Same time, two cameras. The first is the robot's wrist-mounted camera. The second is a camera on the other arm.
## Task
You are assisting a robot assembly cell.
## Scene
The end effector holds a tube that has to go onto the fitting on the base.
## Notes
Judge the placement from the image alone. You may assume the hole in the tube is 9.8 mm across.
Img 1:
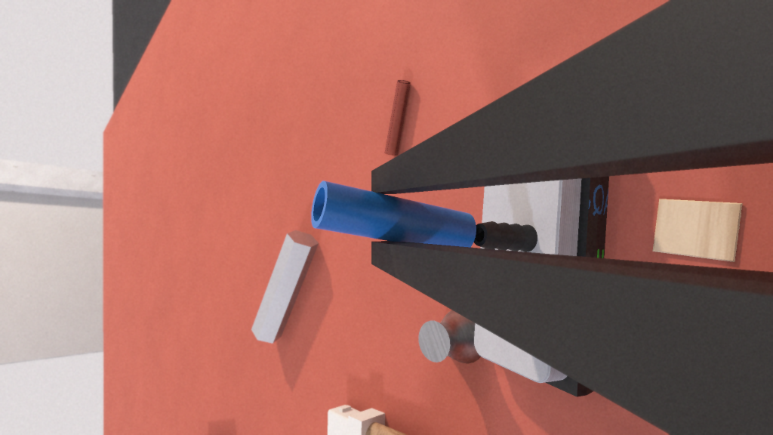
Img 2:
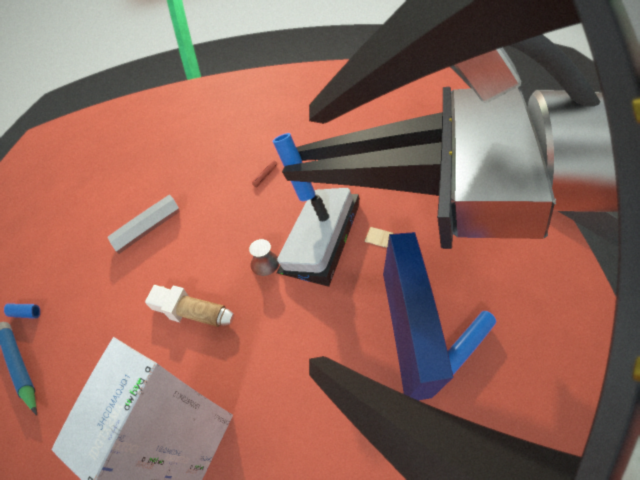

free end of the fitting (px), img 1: (479, 234)
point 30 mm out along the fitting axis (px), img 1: (397, 228)
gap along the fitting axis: 1.7 mm
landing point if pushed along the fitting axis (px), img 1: (468, 233)
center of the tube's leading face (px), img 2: (307, 196)
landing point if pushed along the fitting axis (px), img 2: (308, 198)
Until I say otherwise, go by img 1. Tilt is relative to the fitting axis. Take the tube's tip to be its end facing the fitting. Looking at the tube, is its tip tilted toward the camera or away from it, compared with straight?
toward
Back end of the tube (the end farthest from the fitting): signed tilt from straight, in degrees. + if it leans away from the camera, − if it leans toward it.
2°
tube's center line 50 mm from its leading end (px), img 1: (319, 204)
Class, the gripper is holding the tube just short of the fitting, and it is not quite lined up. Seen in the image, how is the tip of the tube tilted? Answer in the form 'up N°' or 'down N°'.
down 6°
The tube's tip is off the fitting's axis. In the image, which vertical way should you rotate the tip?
Up
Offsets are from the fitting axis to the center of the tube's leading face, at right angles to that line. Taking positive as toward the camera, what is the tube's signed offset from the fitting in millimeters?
-5.9 mm
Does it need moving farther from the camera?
No.
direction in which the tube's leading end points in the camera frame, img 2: [0.34, 0.74, 0.58]
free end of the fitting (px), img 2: (314, 197)
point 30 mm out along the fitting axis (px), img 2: (299, 165)
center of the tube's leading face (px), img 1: (463, 233)
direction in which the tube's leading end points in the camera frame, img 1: [0.89, 0.18, 0.42]
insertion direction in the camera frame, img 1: [0.89, 0.08, 0.46]
